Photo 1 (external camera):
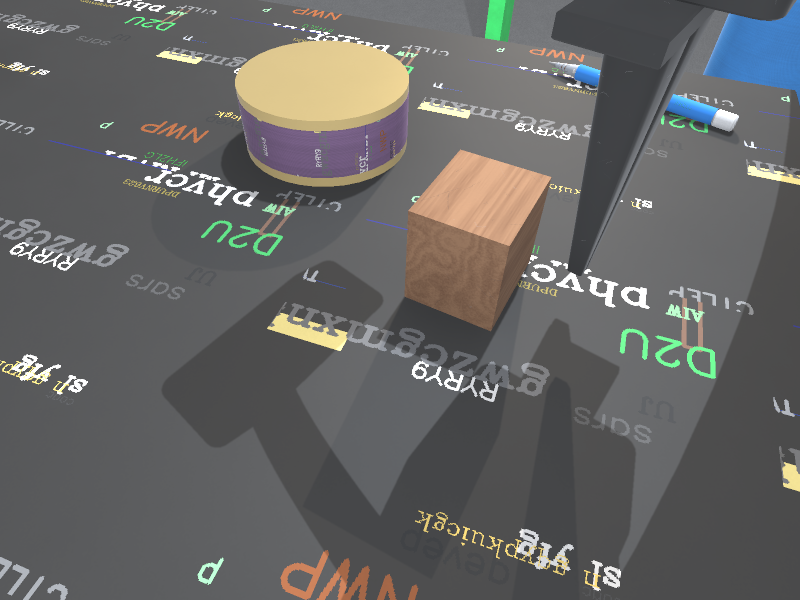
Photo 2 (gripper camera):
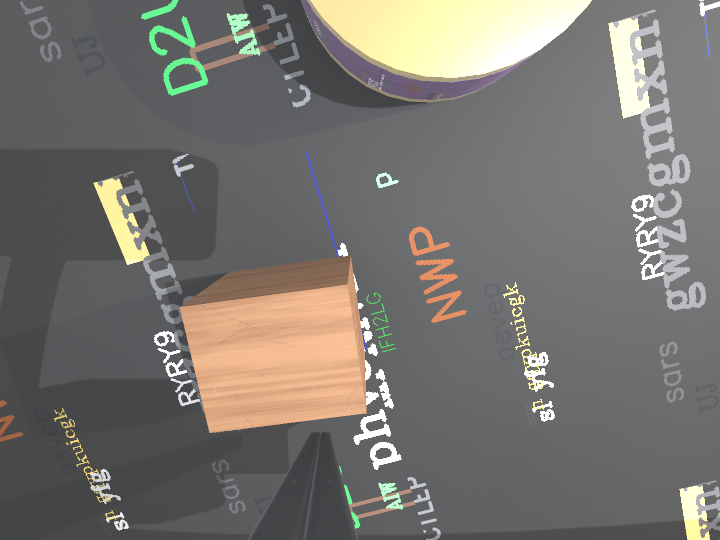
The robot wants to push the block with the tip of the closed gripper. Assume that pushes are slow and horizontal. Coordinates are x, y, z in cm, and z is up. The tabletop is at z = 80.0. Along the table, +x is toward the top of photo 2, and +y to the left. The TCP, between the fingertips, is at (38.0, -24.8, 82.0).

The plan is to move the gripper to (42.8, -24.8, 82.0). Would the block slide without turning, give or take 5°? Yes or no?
No

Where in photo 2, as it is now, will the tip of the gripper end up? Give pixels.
(315, 304)
